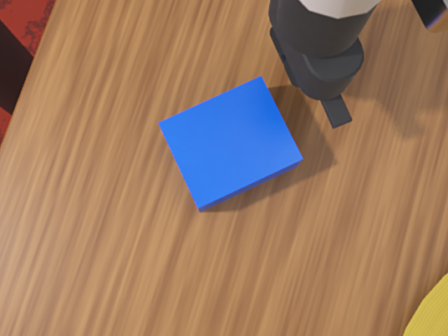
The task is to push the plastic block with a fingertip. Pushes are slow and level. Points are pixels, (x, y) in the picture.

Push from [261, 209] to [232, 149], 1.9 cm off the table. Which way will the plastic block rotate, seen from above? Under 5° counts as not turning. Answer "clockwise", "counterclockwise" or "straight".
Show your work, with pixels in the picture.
In the picture, it goes mostly up.
The center of mass is at [229, 145].
The push's line passes through the center of mass.
Pushing up, through the center of mass, slides it with almost no turn.
Answer: straight
